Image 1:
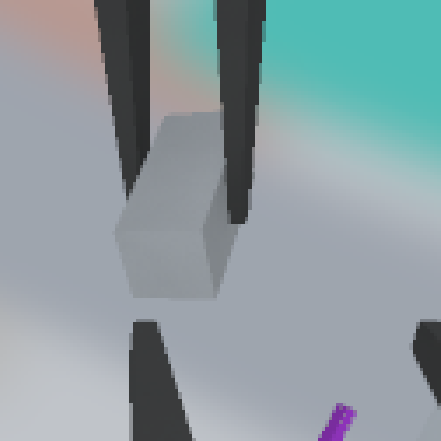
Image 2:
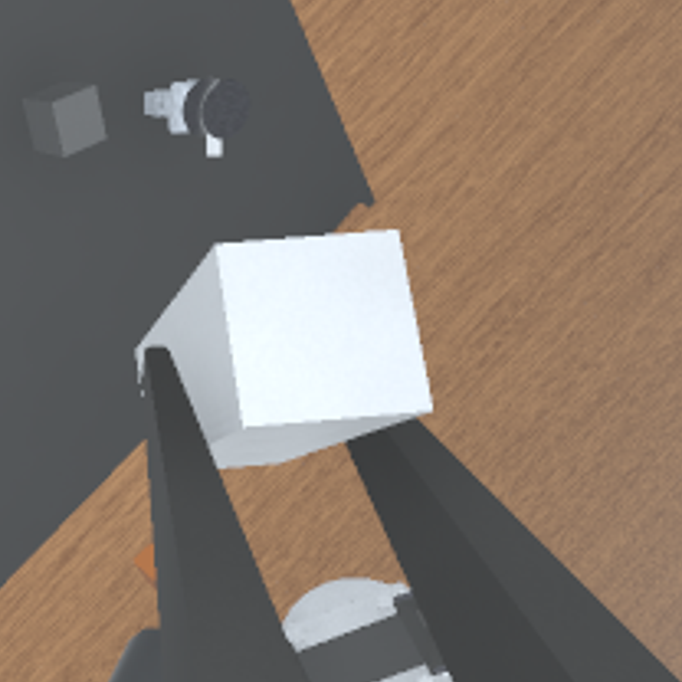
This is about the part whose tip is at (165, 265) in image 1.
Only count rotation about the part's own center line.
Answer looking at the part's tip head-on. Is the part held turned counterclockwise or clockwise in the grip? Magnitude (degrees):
Clockwise, 5.0 degrees

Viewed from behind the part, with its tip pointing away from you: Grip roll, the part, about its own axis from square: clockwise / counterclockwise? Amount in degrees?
Counterclockwise, 5.0 degrees
